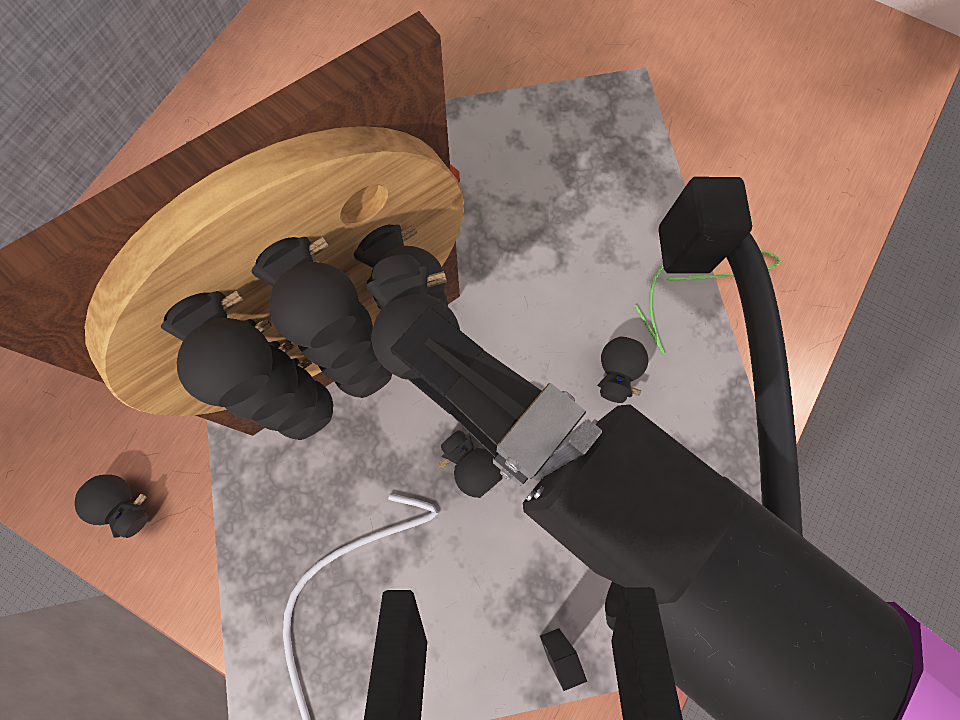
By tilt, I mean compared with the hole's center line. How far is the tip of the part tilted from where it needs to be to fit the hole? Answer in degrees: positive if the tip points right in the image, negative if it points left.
+17.9°
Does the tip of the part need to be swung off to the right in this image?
No.
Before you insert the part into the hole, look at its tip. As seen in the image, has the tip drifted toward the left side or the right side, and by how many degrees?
The right side, 17.9 degrees
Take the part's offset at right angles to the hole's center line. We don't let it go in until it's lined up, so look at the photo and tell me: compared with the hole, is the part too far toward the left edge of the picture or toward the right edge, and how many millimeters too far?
Toward the left edge, 5 mm
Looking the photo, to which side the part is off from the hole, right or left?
Left
